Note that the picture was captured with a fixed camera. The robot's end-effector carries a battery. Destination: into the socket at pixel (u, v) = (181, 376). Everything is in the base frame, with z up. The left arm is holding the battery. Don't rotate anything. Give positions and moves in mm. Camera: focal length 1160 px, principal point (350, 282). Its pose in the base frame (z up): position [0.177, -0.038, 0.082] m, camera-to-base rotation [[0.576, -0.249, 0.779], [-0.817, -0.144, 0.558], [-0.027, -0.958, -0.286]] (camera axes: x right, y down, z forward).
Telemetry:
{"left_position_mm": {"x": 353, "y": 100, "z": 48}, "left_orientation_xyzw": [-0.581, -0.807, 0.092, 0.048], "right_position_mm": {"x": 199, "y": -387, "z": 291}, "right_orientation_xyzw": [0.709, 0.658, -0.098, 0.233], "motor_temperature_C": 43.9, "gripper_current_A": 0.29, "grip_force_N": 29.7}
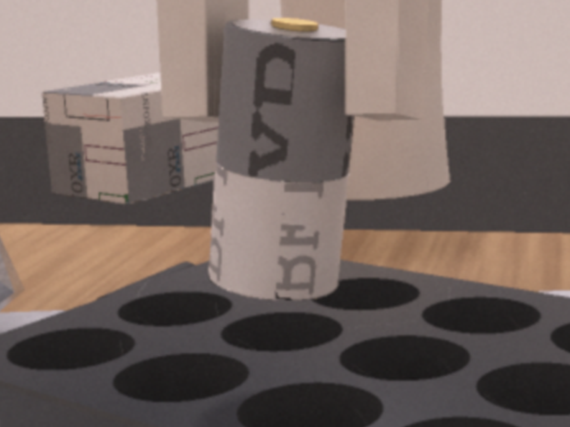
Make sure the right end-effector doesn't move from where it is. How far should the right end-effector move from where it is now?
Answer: {"x": 0, "y": 0, "z": 0}
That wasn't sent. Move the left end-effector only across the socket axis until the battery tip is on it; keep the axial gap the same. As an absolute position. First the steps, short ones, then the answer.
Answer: Now at {"x": 353, "y": 100, "z": 48}
Move by {"x": -12, "y": 15, "z": 0}
x: 353 - 12 = 341
y: 100 + 15 = 115
z: 48 + 0 = 48
=> {"x": 341, "y": 115, "z": 48}
